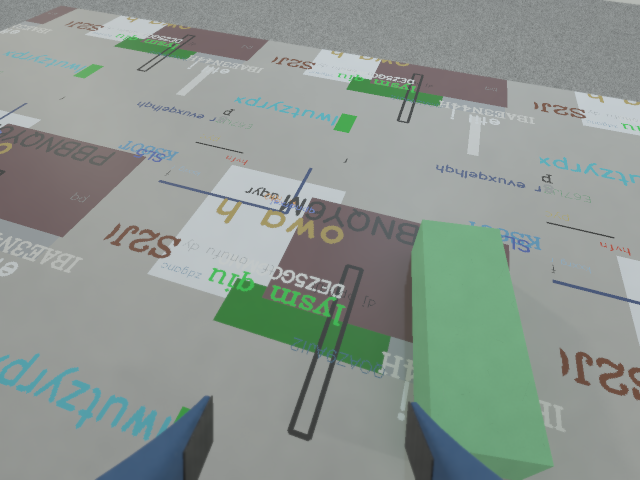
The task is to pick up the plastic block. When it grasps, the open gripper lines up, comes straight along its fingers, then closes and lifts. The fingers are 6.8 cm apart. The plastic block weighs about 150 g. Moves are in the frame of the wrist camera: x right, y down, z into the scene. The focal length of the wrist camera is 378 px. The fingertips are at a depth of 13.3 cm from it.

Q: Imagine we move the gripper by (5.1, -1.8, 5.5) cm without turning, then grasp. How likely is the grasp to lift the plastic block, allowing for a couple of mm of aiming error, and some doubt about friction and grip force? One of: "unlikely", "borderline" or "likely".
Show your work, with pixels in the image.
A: Open fingertips: (347, 330) and (483, 334)
Their height above the table: 1.8 cm
Way in: a finger hits the plastic block at (510, 379).
Answer: unlikely

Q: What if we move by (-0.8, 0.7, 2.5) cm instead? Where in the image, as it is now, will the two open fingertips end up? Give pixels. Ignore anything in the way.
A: (211, 406) and (373, 411)

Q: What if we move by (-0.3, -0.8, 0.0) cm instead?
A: (205, 396) and (398, 402)

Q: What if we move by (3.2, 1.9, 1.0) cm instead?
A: (306, 455) and (486, 461)

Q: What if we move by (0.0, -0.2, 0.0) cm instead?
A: (213, 412) and (406, 417)
